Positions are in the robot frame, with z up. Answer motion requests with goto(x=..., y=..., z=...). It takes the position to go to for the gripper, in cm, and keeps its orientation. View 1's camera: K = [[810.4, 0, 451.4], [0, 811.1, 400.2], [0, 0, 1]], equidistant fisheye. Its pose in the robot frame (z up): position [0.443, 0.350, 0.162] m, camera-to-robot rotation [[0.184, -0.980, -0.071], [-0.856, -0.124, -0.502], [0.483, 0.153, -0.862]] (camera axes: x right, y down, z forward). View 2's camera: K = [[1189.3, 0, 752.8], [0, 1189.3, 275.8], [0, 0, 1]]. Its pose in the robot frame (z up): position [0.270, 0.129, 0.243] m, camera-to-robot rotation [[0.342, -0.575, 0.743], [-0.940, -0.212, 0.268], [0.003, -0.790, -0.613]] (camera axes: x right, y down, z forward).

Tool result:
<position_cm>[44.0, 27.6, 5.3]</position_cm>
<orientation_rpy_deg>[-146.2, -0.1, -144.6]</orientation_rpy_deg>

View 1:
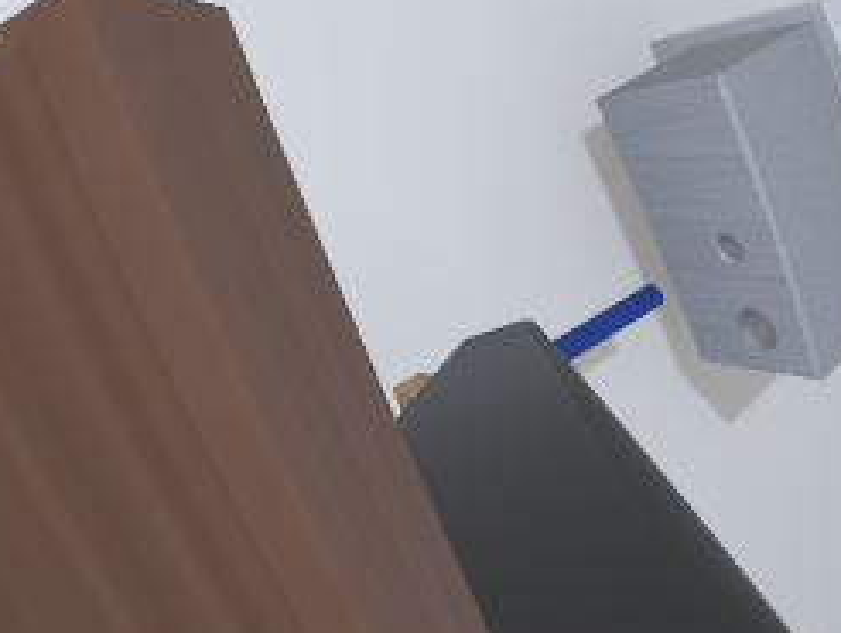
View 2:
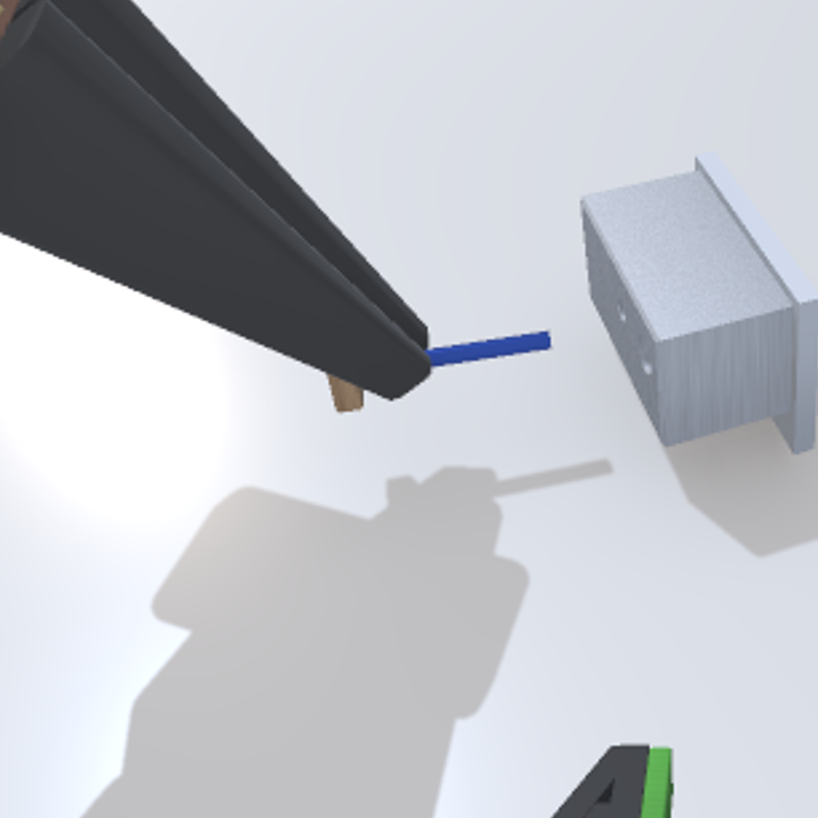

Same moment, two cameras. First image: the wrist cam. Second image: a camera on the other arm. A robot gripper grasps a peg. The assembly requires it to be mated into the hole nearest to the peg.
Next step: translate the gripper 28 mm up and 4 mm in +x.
goto(x=44.4, y=27.6, z=8.1)
